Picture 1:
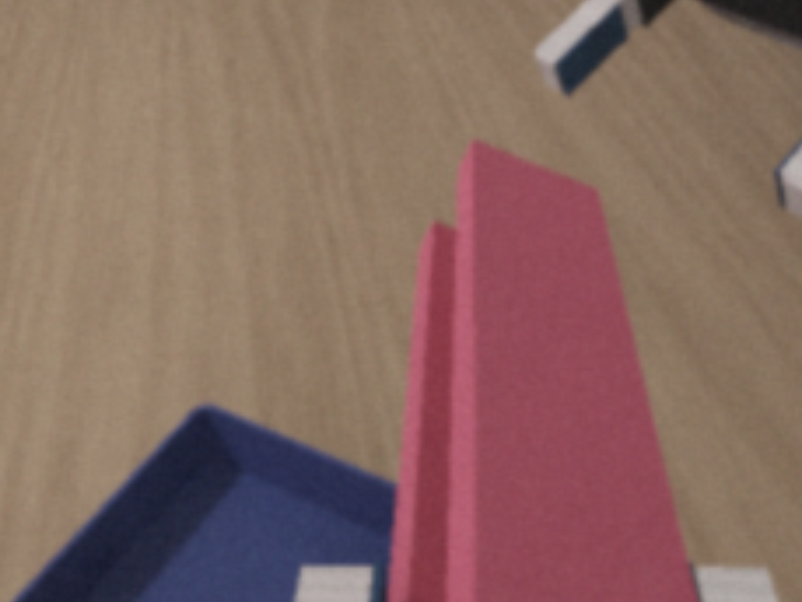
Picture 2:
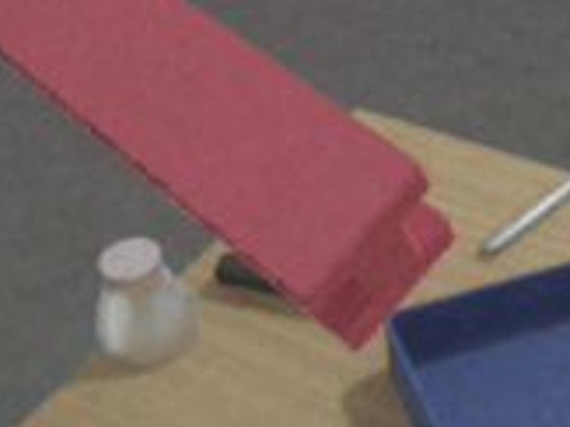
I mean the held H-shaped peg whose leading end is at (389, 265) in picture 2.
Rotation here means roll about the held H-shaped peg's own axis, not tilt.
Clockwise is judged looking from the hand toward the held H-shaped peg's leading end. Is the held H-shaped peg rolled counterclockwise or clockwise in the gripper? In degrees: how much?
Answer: clockwise, 25°
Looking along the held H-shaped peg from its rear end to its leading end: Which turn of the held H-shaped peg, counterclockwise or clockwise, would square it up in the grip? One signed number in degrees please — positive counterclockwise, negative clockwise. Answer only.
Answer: 25
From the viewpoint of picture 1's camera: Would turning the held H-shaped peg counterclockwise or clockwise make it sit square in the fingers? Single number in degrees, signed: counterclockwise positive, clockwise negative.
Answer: 25
